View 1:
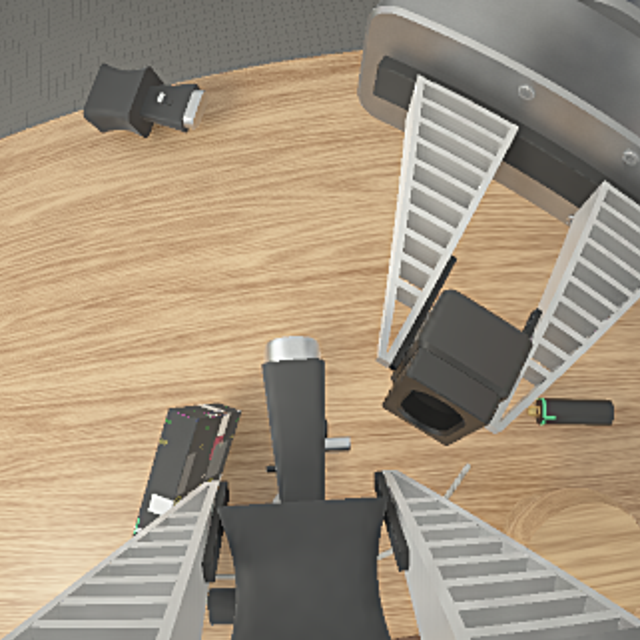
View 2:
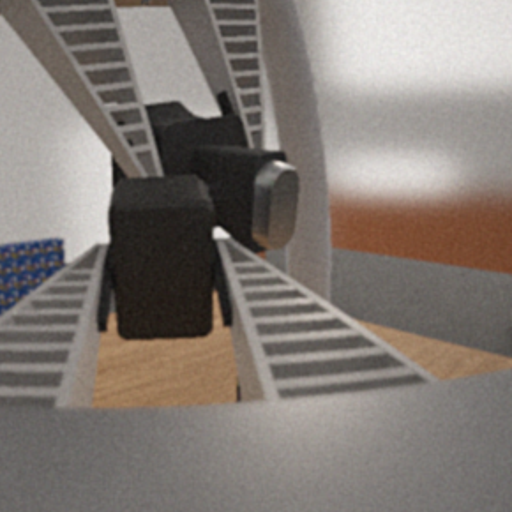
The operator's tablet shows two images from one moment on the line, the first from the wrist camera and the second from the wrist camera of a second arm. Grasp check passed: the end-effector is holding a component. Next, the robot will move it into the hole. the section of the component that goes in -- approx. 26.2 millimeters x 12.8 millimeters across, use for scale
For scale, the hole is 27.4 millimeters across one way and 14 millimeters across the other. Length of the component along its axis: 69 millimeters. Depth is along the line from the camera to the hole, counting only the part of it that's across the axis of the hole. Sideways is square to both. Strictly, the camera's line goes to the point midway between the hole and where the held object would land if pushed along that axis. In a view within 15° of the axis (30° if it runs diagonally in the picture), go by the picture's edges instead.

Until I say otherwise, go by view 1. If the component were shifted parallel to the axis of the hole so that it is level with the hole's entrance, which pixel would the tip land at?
[303, 336]
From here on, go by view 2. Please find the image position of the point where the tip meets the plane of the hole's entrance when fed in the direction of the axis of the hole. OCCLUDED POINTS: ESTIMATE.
[288, 217]
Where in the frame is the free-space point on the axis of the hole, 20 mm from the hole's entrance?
[160, 209]
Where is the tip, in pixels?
[284, 210]
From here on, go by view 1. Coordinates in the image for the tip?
[292, 353]
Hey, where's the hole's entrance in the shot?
[428, 414]
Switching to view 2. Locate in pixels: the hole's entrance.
[161, 235]
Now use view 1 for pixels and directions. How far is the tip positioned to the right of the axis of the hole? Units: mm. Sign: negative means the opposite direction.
-36
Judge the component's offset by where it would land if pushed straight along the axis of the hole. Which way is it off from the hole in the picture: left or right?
Left
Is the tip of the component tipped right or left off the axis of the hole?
Left
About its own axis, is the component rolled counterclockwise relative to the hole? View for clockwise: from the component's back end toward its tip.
Yes
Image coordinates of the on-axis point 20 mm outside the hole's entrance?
[389, 485]
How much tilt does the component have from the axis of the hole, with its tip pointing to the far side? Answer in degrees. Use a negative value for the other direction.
2
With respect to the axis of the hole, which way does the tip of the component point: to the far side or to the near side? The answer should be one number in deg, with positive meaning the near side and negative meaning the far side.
-2
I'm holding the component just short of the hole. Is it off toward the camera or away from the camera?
It's off toward the camera.
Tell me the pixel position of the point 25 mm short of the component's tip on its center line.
[299, 457]
